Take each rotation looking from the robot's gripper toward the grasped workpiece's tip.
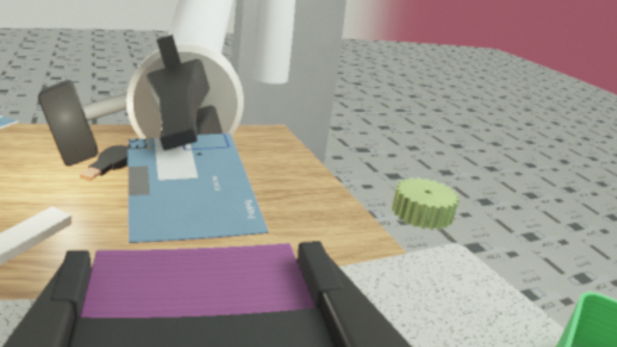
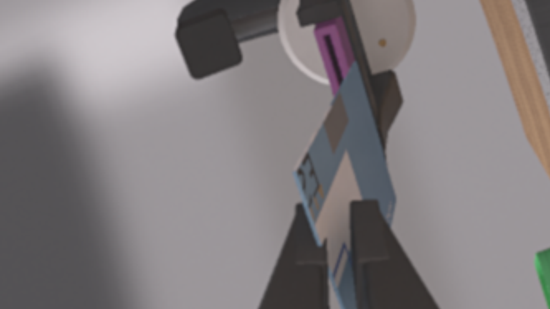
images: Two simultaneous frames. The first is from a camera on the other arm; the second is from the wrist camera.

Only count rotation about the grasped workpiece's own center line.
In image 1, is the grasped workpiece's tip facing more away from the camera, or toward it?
Toward

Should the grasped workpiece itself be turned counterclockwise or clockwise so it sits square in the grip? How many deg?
Clockwise, 15 degrees
